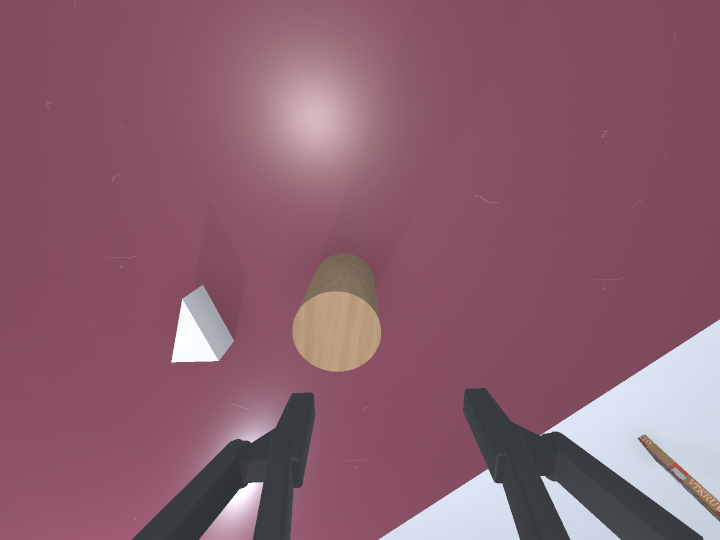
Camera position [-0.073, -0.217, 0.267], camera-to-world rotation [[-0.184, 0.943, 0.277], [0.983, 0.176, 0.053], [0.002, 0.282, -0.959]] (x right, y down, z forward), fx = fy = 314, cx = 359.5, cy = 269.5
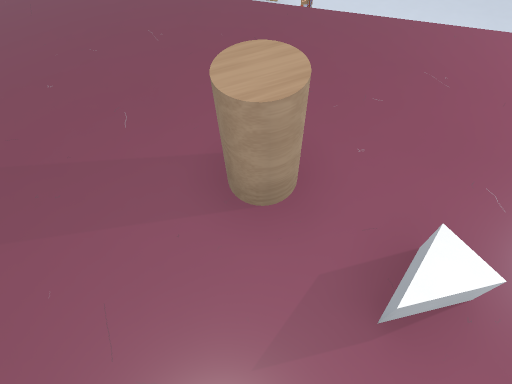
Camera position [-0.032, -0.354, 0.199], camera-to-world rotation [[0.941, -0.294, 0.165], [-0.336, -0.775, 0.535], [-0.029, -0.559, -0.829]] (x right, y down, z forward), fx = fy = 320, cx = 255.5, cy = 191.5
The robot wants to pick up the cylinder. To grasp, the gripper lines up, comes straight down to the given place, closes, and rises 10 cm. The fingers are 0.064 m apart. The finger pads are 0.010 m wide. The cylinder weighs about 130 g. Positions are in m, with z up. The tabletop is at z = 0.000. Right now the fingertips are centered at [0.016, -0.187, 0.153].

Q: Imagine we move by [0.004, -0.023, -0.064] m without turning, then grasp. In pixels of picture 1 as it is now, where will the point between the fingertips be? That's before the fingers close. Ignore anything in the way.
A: [342, 332]

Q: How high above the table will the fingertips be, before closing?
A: 0.090 m

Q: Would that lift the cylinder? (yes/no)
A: yes

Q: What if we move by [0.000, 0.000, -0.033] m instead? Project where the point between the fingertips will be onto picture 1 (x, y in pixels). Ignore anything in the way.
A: [383, 359]

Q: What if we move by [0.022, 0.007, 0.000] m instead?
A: [394, 446]
